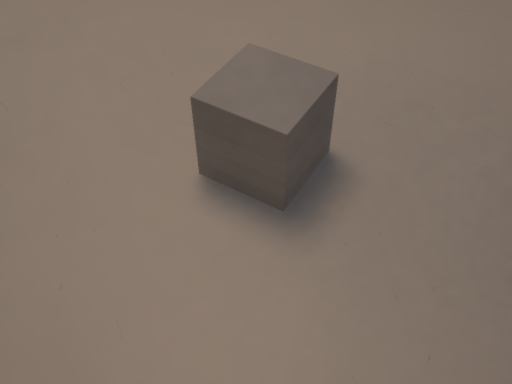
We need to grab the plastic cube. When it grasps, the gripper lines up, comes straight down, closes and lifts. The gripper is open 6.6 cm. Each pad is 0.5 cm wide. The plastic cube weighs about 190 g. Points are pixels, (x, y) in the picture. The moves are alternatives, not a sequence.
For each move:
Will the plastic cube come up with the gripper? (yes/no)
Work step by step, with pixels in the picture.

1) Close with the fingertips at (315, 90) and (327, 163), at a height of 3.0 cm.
Way in: clear.
The fingers overlap it by 3.0 cm from their tips.
They meet a corner or a slope.
That's too steep for friction to hold.
Answer: no

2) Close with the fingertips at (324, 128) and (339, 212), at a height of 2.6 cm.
Way in: a finger hits the plastic cube at (331, 82).
Answer: no

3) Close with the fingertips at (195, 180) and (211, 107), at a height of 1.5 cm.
Way in: clear.
The fingers overlap it by 4.5 cm from their tips.
They meet a corner or a slope.
That's too steep for friction to hold.
Answer: no

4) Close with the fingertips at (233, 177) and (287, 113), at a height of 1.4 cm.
Way in: clear.
The fingers overlap it by 4.6 cm from their tips.
Width at the pads: 5.9 cm
Once gripped, the pads press on it head-on.
Weight: about 190 g
Center of mass: (265, 125), 0.3 cm horizontally from the middle of where it's gripped
The pads can hold that.
Answer: yes
